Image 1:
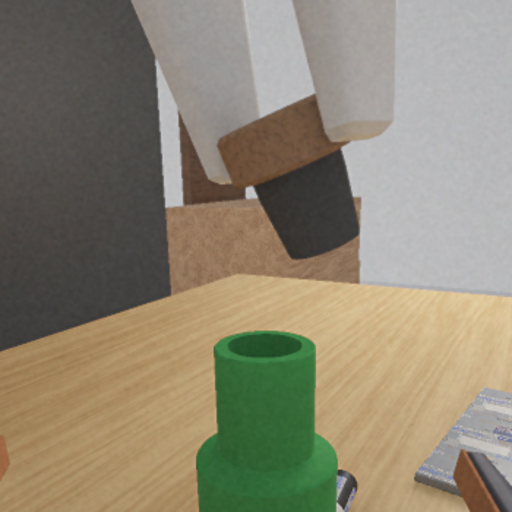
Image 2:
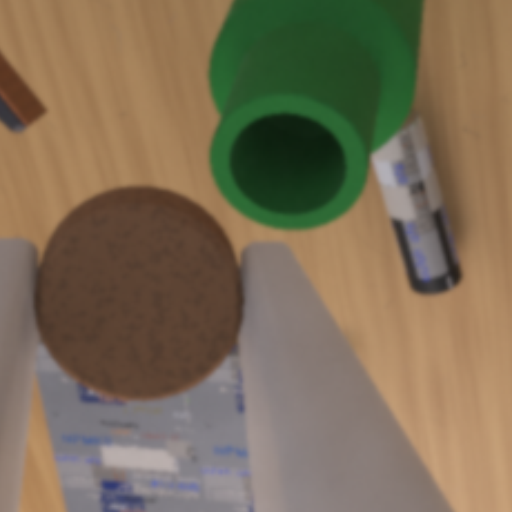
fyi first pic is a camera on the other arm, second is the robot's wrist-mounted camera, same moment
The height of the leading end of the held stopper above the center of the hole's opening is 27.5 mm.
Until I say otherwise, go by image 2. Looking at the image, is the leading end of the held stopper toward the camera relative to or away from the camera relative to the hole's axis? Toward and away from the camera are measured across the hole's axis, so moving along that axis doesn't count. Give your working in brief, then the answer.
Image 2: leading end at (139, 240), hole at (287, 165)
Image 1: leading end at (324, 244), hole at (264, 345)
Let g be the gap along the axis, d the offset away from image 2's camera, and s the offset to the right in image 2
s ≈ -18.2 mm
In image 2 it looks 16.4 mm out along the axis: 0.51 g + 0.86 d + 0.08 s = 16.4
In image 1 it looks 22.0 mm out along the axis: 0.95 g + 0.17 d + 0.27 s = 22.0
Solving: g = 27.5 mm, d = 4.4 mm
So: Away

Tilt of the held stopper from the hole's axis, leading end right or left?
Left

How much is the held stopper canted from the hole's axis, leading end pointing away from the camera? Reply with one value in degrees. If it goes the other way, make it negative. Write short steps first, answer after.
If it were straight, the held stopper would be seen about 37° from end-on
It's seen about 17° from end-on
Its rear end leans 37 - 17 = 20° toward the camera, so its leading end points away from the camera
So: 20
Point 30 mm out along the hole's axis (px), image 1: (262, 228)
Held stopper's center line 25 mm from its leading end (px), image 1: (282, 132)
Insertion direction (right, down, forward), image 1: [0.03, 0.96, 0.28]
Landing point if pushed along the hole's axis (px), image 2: (177, 151)
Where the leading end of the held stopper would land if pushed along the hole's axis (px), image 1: (322, 361)

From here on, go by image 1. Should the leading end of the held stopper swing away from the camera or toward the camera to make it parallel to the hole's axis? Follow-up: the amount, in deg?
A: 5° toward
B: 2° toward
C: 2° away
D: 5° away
A

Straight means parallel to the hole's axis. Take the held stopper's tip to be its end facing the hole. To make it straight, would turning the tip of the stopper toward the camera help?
Yes
